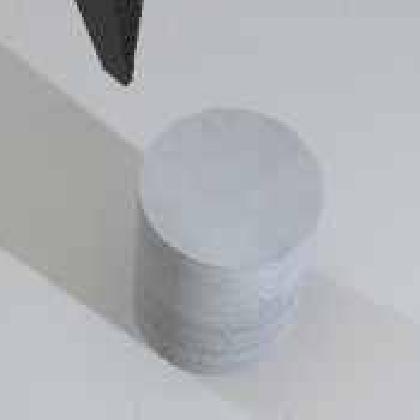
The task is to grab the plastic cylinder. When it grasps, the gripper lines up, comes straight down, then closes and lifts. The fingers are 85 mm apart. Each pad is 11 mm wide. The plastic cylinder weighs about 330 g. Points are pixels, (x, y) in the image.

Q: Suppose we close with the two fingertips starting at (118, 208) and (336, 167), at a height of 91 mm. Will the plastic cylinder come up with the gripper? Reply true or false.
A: true
